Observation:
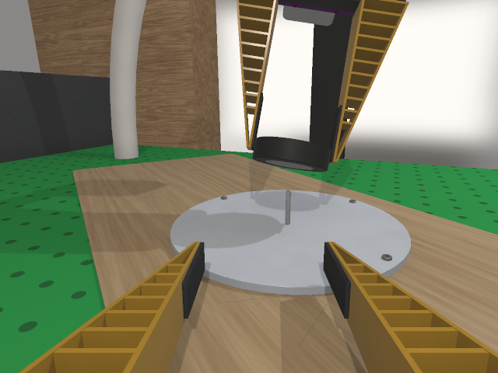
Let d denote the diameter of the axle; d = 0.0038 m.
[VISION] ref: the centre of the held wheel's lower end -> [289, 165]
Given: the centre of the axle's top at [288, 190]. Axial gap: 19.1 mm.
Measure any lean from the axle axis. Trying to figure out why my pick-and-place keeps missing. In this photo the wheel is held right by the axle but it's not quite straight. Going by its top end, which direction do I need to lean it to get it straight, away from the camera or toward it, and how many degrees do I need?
Toward the camera, 17.6°
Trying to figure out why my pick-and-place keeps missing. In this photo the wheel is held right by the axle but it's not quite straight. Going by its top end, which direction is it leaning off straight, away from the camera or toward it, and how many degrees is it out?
Away from the camera, 17.6°
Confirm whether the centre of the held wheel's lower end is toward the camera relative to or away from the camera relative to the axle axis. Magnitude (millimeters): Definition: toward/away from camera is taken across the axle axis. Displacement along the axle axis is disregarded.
Can't tell exactly from this view: probably between 1.0 mm away and 13.0 mm away. I'd look again from closer, or from another side.
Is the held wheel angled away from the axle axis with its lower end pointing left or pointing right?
left
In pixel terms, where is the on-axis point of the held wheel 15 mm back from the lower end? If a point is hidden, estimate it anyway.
[292, 145]
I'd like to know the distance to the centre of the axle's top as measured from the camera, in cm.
24.2 cm
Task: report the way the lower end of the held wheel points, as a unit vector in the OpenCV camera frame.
[-0.17, 0.98, -0.02]
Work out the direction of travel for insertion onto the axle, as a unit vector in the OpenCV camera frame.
[0.00, 0.96, 0.27]
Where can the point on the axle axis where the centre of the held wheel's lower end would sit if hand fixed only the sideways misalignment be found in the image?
[289, 166]
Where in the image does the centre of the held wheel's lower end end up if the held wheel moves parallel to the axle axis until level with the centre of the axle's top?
[288, 189]
